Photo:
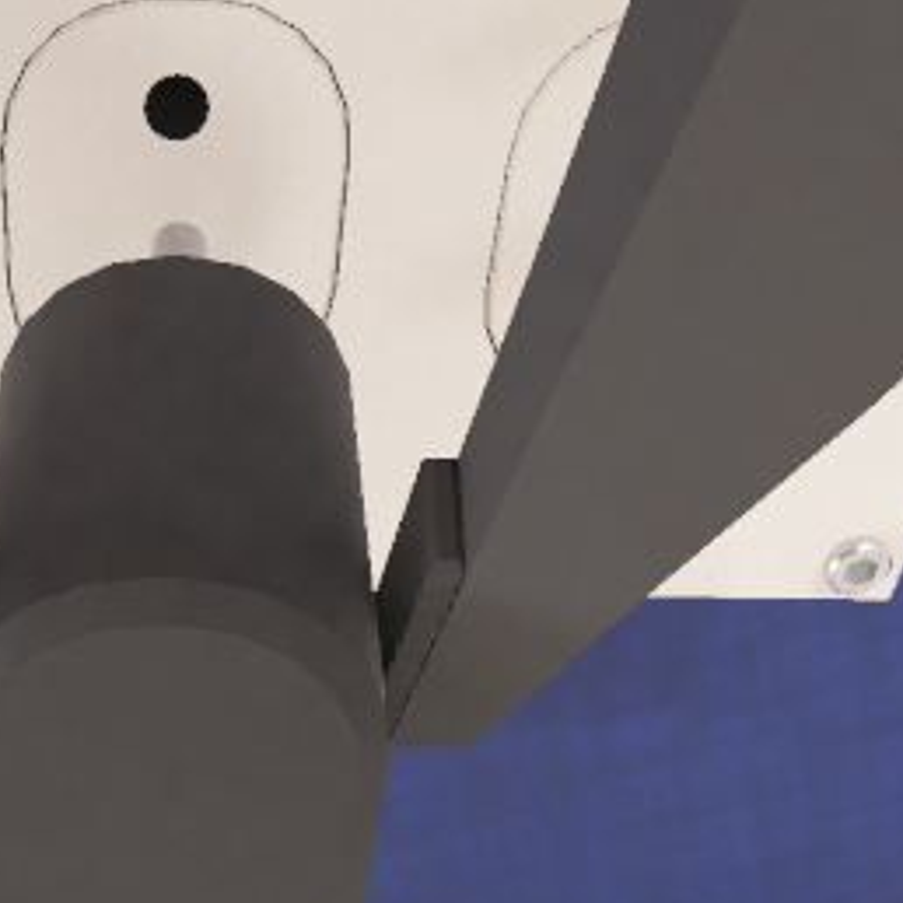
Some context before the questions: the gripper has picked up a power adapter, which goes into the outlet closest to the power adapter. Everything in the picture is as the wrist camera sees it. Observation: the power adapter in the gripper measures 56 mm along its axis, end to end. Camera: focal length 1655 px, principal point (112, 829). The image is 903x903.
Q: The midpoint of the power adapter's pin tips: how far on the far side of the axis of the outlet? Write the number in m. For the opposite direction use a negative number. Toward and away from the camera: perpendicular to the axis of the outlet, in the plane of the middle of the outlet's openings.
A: 0.0051
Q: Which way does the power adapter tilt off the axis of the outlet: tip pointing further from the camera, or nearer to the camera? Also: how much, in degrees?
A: nearer, 0.1°
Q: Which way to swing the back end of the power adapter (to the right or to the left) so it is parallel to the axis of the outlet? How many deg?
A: right, 1.3°
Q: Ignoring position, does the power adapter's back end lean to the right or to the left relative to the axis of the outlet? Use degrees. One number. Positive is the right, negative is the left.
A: -1.3
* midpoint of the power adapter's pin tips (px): (175, 357)
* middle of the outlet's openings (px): (173, 221)
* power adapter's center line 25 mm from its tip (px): (170, 539)
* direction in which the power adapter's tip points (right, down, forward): [0.04, -0.71, 0.70]
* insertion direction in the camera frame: [0.02, -0.71, 0.70]
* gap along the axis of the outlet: 0.0136 m
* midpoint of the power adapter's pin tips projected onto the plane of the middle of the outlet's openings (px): (174, 277)
